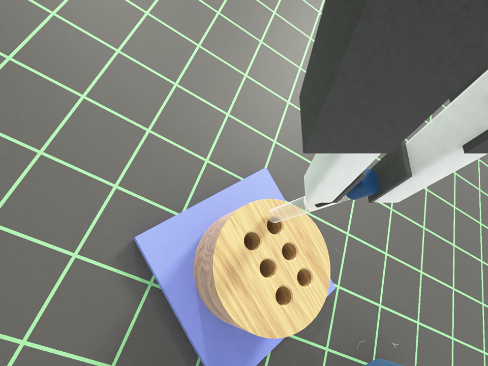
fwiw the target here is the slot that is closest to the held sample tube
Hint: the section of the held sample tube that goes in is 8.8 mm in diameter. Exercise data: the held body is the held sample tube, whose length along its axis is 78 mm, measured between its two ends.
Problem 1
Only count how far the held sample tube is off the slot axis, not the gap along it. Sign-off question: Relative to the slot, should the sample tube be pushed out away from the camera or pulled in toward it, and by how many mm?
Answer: Out away from the camera, 1 mm
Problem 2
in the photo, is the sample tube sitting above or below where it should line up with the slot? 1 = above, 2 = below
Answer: 1
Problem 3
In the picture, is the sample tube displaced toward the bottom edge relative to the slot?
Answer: No
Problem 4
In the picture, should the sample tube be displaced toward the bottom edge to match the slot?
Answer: Yes
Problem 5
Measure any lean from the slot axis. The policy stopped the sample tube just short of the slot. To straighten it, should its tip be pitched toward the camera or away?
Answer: Its tip should be pitched away from the camera.
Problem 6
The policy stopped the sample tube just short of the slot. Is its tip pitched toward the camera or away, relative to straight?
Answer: Its tip is pitched toward the camera.
